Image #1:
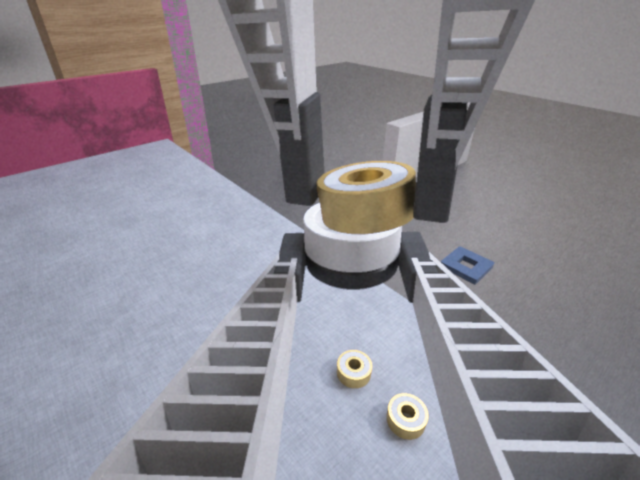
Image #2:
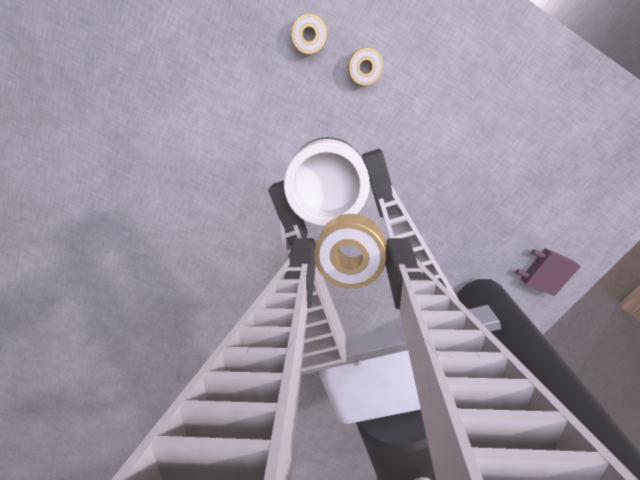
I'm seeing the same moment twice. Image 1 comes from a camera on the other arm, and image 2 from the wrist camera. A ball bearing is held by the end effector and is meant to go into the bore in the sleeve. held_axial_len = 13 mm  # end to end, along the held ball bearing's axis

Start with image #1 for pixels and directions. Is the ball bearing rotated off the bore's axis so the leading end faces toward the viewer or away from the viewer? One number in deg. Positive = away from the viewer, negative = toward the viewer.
-2

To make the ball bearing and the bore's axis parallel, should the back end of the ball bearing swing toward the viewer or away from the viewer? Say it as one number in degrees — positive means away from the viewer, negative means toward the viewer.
-2

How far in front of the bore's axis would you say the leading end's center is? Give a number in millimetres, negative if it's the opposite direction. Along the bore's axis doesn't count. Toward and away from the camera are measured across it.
26.6

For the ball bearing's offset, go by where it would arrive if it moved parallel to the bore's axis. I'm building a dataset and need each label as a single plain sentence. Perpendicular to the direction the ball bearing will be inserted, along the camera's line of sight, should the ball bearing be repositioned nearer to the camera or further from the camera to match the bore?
It should be repositioned further from the camera.

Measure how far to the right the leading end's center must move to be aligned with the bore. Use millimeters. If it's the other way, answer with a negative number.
-5.9

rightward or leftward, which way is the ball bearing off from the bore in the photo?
rightward
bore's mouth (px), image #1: [352, 216]
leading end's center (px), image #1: [368, 212]
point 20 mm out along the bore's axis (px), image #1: [353, 170]
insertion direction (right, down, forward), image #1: [0.03, 0.87, 0.49]
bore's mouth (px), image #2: [326, 186]
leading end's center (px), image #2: [351, 245]
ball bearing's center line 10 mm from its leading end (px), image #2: [349, 254]
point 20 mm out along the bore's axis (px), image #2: [325, 197]
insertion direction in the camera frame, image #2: [0.06, -0.37, 0.93]
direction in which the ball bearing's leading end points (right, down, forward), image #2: [0.19, -0.37, 0.91]
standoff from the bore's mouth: 14.6 mm
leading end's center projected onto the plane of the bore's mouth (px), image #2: [350, 234]
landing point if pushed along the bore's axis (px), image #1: [366, 250]
